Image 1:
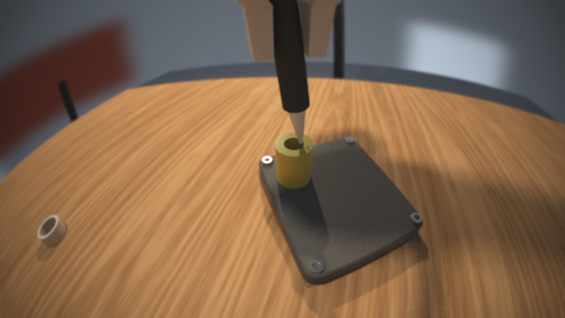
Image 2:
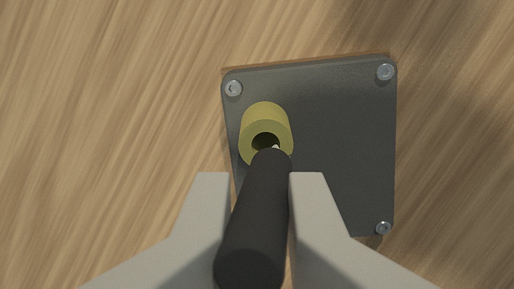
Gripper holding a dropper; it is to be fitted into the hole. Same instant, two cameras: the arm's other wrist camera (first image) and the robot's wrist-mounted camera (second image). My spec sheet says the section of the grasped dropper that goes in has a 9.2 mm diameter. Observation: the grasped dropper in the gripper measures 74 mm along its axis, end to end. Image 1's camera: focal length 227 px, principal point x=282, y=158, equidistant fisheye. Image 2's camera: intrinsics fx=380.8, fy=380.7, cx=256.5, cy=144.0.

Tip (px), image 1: x=300, y=142
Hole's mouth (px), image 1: x=293, y=143
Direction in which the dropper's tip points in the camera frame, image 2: [0.11, -0.29, 0.95]
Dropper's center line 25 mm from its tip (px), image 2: x=270, y=172
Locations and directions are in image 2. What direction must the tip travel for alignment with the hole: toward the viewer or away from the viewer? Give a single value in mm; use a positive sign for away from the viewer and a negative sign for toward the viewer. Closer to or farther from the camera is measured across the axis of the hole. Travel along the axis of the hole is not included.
-0.7
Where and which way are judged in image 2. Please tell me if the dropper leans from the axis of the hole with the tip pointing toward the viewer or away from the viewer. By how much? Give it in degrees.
5.1 degrees away
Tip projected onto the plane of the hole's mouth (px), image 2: x=275, y=146
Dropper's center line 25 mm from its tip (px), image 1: x=295, y=97
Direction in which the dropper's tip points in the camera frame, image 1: [0.15, 0.77, 0.62]
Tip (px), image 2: x=275, y=146
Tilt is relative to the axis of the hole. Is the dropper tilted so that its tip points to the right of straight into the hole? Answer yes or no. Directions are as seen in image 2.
yes
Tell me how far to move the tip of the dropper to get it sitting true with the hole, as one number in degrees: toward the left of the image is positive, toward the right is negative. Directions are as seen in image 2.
5.6°
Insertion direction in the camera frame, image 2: [0.01, -0.37, 0.93]
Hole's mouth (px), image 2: x=265, y=145
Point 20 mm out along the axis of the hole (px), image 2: x=266, y=169
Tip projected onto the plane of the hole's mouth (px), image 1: x=300, y=143
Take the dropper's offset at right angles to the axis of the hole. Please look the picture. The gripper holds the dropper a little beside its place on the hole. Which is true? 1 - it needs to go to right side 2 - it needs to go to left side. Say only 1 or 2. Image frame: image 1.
2
